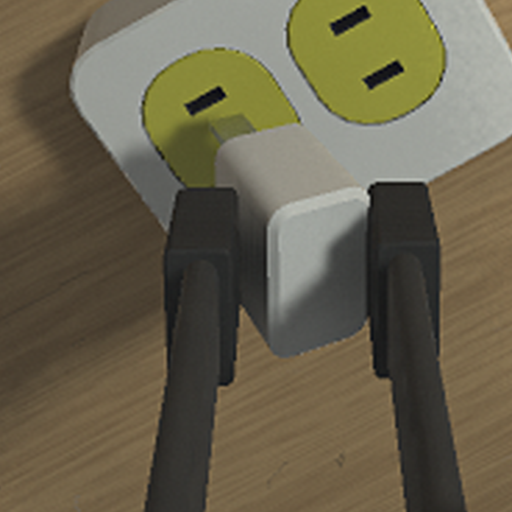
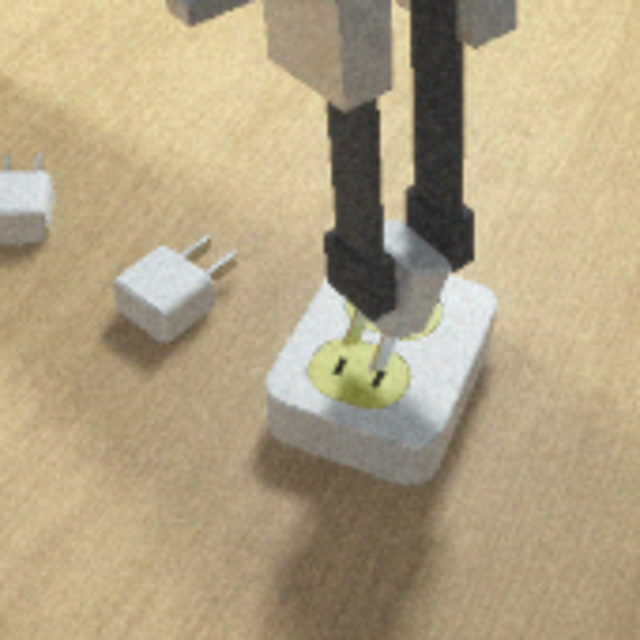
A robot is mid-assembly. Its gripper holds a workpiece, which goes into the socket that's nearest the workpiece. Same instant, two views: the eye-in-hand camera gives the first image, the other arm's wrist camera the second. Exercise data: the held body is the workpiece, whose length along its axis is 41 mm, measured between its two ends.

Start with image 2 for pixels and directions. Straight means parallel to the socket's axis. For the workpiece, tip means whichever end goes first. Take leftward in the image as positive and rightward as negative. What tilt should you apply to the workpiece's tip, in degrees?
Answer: -16°

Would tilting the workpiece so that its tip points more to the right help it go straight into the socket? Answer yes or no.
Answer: yes

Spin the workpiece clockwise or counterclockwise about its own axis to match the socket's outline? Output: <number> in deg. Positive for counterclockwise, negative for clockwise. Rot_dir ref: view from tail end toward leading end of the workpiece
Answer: 29

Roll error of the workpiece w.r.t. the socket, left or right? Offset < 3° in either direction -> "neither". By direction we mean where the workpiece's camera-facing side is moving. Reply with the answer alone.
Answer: left

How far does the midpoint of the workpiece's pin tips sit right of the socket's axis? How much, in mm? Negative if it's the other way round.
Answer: 1

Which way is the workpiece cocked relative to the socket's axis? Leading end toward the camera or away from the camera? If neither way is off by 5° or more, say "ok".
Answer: toward
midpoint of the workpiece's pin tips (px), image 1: [225, 151]
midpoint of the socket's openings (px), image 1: [223, 127]
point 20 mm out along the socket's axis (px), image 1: [221, 185]
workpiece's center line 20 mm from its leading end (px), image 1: [268, 206]
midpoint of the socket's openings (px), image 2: [359, 372]
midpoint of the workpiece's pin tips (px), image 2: [362, 357]
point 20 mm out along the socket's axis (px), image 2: [361, 329]
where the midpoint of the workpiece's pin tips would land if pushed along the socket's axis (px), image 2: [361, 373]
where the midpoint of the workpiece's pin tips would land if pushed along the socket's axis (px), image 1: [226, 131]
